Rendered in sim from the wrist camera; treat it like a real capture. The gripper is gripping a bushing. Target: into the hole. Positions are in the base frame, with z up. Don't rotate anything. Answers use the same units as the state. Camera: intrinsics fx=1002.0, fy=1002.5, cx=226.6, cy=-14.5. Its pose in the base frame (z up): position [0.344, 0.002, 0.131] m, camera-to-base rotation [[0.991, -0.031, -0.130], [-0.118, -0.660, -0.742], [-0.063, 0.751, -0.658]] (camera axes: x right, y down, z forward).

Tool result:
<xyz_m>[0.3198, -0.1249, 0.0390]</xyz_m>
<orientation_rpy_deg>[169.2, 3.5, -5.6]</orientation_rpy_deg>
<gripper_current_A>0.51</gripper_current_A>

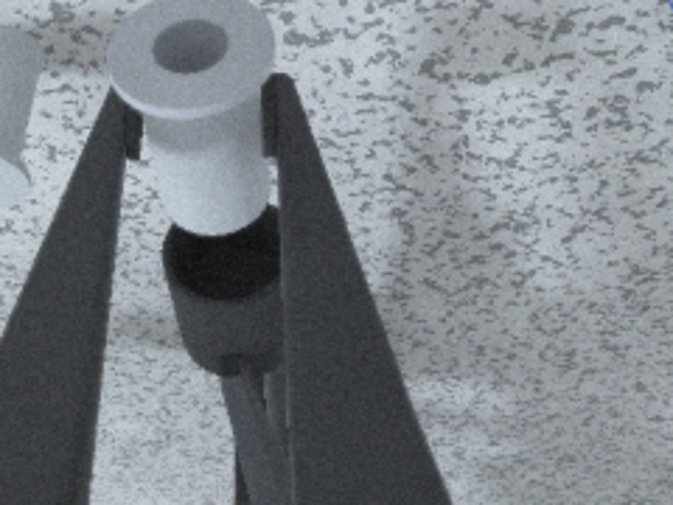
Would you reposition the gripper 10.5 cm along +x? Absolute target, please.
[0.4248, -0.1249, 0.0390]
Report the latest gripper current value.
0.51 A
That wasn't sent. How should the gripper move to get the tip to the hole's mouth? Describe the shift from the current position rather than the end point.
[0.0008, -0.0118, 0.0043]
